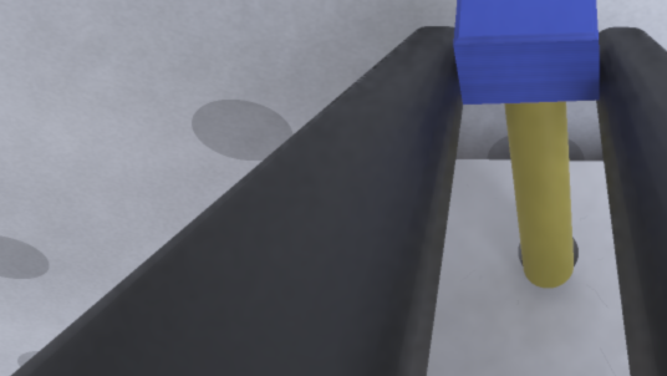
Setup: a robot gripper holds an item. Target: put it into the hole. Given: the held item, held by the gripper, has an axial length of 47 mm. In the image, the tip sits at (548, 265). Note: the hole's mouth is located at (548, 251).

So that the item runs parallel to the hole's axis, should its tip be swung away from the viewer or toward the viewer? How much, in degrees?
Away, 1 degree
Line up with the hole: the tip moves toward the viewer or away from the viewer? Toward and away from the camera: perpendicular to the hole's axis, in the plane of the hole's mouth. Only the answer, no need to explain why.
Away
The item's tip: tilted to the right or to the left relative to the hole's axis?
Right
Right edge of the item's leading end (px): (573, 265)
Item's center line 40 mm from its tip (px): (530, 41)
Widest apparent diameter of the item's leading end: 51 px
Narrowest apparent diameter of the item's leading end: 44 px
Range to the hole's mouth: 13.1 cm
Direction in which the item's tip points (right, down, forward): [0.05, 0.69, 0.73]
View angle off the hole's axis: 31 degrees
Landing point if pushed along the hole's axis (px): (548, 273)
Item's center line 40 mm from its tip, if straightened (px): (555, 45)
